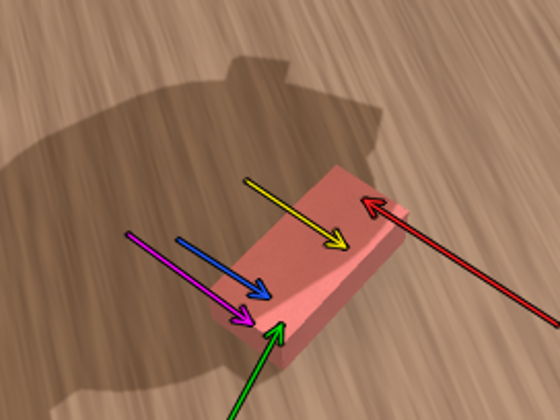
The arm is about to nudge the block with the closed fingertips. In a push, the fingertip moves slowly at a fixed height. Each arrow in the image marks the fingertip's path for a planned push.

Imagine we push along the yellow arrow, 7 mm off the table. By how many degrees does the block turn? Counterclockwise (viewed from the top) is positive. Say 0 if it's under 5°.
-44
